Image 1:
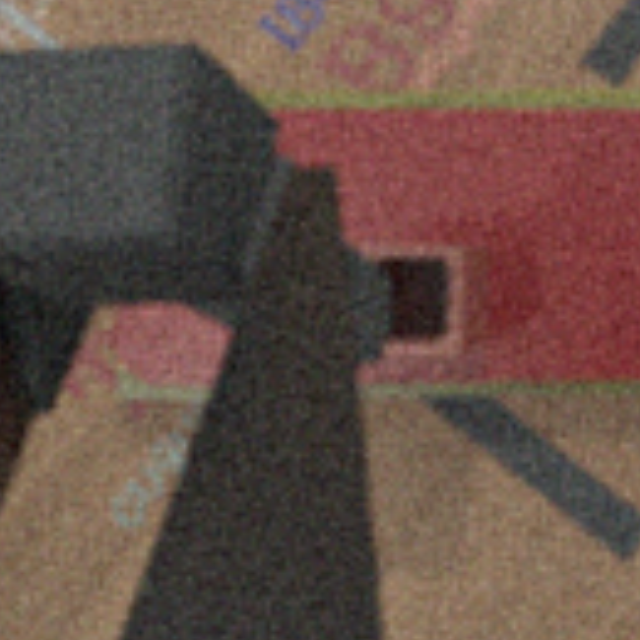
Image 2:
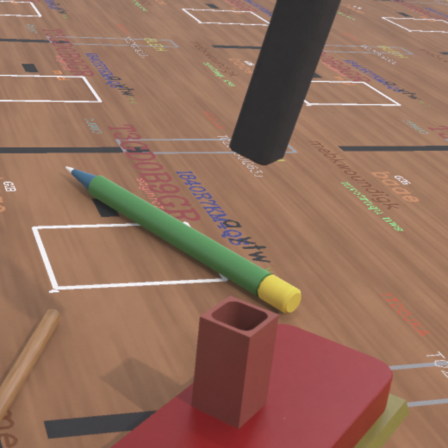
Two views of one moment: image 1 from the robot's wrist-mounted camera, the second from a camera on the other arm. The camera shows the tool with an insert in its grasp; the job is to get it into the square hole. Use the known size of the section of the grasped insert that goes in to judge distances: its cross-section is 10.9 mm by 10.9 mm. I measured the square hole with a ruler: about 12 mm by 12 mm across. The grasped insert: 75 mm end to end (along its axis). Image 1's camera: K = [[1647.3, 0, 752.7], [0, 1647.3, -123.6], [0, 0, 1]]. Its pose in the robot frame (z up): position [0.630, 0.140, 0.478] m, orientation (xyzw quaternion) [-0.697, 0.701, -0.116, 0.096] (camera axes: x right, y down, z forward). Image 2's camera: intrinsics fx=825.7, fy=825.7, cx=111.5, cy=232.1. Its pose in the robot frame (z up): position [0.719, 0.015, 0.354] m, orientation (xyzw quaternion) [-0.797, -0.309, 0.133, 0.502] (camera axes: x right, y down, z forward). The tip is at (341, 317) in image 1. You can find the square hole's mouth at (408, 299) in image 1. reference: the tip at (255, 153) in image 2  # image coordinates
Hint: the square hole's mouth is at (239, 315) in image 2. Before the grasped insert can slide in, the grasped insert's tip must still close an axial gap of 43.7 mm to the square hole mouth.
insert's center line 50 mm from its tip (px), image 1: (192, 219)
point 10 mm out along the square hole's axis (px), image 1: (394, 301)
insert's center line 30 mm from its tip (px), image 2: (298, 30)
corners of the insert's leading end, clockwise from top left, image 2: (228, 149), (248, 141), (282, 158), (263, 166)
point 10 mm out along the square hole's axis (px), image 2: (243, 281)
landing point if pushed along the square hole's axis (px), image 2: (236, 314)
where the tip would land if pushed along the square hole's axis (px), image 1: (409, 305)

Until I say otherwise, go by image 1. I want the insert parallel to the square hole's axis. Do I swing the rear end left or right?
right

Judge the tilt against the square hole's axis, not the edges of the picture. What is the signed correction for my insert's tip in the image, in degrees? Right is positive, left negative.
-3°

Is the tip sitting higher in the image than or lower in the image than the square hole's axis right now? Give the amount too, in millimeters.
lower, 0.8 mm

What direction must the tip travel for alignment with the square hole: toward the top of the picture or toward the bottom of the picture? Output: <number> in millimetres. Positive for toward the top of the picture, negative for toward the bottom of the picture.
0.8

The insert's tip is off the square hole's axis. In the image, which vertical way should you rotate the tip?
Up

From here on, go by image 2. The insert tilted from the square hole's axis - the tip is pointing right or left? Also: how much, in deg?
left, 12 degrees

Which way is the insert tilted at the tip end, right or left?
Left
